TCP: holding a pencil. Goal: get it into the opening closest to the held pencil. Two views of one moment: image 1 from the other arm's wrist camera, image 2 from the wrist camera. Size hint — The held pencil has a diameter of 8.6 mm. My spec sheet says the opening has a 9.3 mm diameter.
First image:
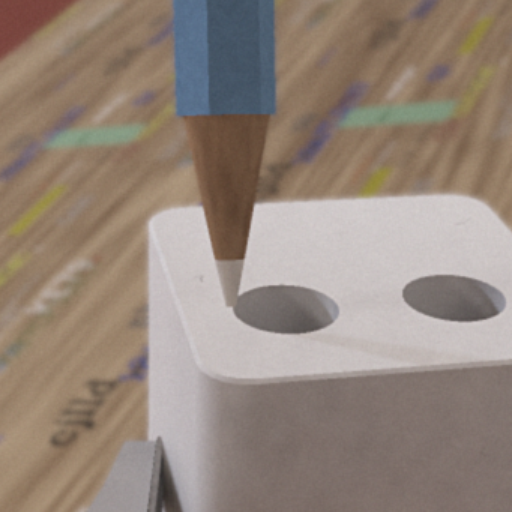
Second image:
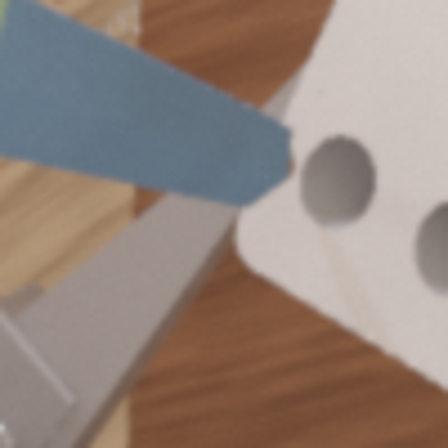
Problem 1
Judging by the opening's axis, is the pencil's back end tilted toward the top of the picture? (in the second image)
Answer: yes
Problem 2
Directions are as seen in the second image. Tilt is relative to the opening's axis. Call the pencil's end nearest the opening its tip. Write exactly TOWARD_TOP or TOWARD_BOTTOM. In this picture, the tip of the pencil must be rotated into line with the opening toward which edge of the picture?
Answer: TOWARD_TOP
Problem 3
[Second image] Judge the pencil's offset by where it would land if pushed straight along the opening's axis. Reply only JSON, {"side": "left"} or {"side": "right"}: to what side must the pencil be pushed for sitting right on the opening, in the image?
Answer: {"side": "right"}
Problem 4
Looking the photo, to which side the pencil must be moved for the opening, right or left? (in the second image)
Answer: Right
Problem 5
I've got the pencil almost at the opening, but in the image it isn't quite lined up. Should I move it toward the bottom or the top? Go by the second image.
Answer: bottom
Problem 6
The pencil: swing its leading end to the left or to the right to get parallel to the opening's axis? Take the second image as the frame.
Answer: right
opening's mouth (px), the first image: (285, 308)
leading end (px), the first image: (230, 306)
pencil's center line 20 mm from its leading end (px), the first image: (225, 69)
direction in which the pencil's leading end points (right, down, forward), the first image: [0.02, 0.99, 0.10]
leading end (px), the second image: (292, 172)
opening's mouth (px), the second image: (337, 181)
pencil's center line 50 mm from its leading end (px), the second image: (132, 115)
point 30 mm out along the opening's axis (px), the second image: (192, 288)
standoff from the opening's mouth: 1.1 mm
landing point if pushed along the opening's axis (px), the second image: (296, 169)
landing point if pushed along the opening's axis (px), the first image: (230, 317)
